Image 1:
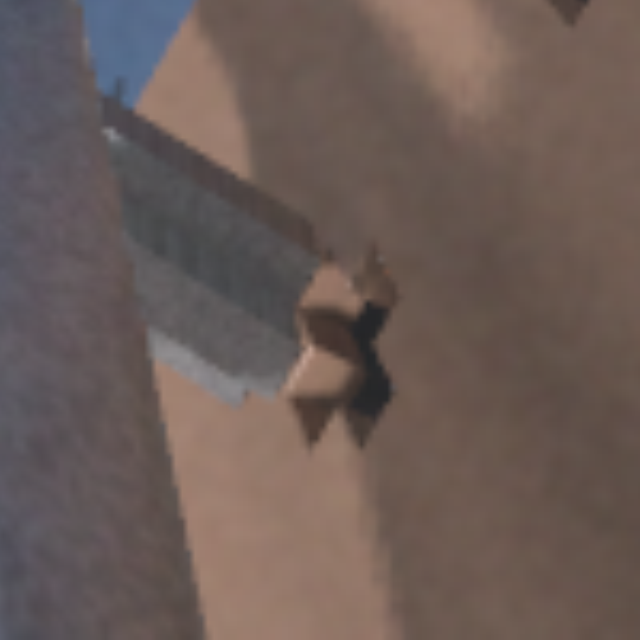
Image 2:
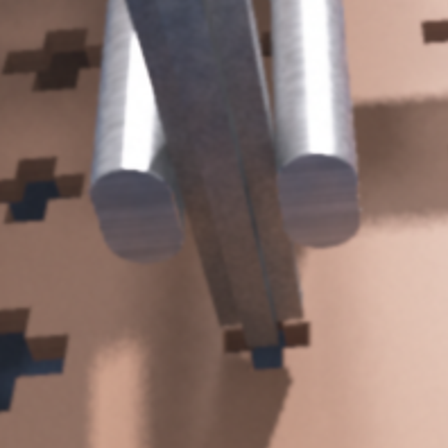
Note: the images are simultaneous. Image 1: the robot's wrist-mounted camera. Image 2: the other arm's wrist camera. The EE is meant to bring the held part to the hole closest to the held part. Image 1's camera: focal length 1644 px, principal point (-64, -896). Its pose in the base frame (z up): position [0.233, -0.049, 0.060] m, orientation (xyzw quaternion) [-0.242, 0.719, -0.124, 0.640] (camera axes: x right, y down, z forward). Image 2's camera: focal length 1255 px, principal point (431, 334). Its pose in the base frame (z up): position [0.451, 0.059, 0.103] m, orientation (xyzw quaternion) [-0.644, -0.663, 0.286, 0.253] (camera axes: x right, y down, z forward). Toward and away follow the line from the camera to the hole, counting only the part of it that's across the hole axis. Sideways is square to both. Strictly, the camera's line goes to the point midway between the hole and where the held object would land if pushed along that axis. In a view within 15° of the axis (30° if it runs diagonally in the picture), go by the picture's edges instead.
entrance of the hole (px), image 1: (340, 344)
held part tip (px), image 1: (278, 315)
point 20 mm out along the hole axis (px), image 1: (99, 234)
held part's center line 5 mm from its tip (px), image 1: (214, 276)
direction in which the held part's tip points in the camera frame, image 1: [0.87, 0.49, -0.08]
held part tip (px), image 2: (261, 311)
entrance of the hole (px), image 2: (266, 337)
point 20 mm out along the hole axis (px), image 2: (247, 229)
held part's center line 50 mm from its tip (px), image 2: (202, 56)
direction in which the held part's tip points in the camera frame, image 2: [0.01, 0.52, 0.85]
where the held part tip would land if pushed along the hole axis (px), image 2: (266, 337)
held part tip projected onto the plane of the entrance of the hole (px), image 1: (340, 344)
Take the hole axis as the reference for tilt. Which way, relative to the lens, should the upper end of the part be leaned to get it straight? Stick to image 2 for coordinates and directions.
Away from the lens
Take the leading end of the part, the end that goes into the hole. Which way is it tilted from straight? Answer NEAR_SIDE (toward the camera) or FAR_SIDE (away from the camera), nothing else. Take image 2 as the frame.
FAR_SIDE
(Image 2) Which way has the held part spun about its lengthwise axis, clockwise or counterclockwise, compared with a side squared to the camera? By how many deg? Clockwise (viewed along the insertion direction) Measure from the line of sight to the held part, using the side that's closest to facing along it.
clockwise, 9.4°
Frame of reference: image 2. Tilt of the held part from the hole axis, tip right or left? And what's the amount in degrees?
right, 1.7°
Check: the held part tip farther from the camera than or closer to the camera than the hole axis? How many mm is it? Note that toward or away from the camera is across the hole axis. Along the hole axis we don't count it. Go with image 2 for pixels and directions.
closer, 0.1 mm
